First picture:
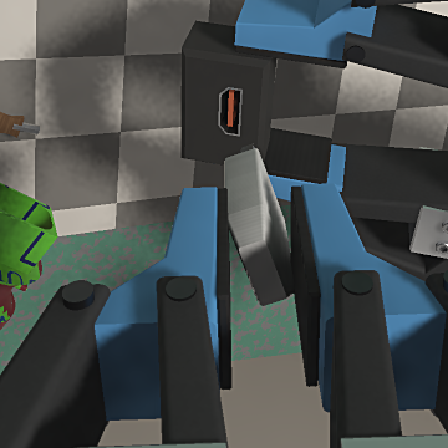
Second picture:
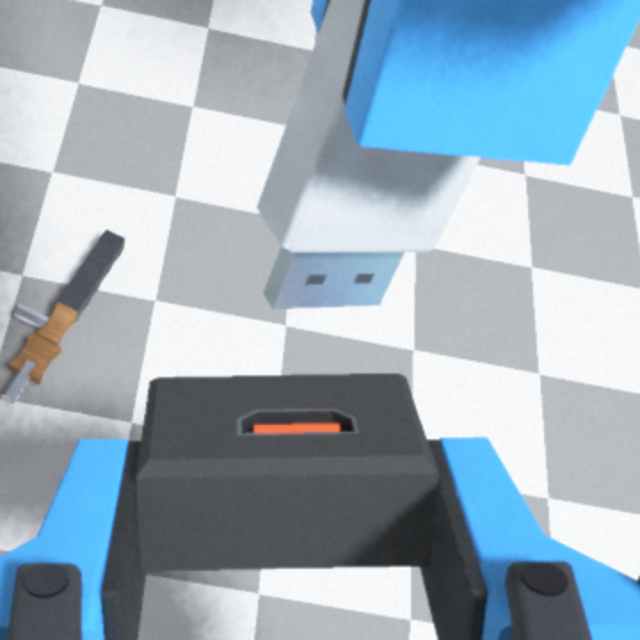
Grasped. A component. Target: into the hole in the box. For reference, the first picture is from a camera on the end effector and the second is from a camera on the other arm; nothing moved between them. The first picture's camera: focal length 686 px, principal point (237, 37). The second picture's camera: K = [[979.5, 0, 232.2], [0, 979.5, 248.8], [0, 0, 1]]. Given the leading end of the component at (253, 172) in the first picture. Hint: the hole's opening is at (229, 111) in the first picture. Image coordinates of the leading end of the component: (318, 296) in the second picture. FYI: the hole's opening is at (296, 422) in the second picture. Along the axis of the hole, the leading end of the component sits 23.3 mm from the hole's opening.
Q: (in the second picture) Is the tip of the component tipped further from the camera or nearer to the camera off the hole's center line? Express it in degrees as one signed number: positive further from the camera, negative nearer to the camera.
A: 10
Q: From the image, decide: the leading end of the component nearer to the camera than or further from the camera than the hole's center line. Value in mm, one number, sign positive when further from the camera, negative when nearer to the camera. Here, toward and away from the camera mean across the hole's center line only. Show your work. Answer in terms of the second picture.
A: The second picture: tip at (318, 296), hole at (296, 422)
The first picture: tip at (253, 172), hole at (229, 111)
Let g be the gap along the axis, d the offset away from the second picture's camera, and s the offset to the right in the second picture
s ≈ 2.3 mm
In the second picture it looks 13.9 mm out along the axis: 0.84 g + 0.54 d - 0.01 s = 13.9
In the first picture it looks 9.9 mm across the axis (right is positive): -0.99 d - 0.15 s = 9.9
Solving: g = 23.2 mm, d = -10.3 mm
Answer: -10.3
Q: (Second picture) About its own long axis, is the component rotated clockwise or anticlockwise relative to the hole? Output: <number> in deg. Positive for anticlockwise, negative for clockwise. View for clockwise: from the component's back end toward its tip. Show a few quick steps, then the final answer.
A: Across its tip, its midline runs from (263, 297) to (369, 294)
Matched to the hole, that would run from (258, 281) to (377, 310)
So it's rolled about 24° anticlockwise
Answer: 24
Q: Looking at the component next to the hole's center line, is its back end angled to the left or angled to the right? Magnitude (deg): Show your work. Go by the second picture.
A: Tip at (318, 296)
10 mm back along its center line: (349, 224)
If it were straight, that would be at (320, 212)
The difference has a component of 28.7 px to the right
At about 9.39 px/mm, that's 28.7 / 9.39 = 3.1 mm
Its back end leans asin(3.1 / 10) = 18° that way, so its tip points to the left
Answer: Right, 18 deg
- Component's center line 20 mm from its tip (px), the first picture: (257, 215)
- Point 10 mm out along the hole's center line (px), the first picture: (221, 134)
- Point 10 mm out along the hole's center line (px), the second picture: (297, 354)
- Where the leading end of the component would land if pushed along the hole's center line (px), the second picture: (314, 469)
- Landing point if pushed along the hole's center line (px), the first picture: (269, 113)
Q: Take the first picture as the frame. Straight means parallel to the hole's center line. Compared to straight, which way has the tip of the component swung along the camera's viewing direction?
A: Away from the camera
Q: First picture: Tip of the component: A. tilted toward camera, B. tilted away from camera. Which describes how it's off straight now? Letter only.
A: B
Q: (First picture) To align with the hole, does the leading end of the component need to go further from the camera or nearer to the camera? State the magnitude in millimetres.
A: Further, 3.4 mm
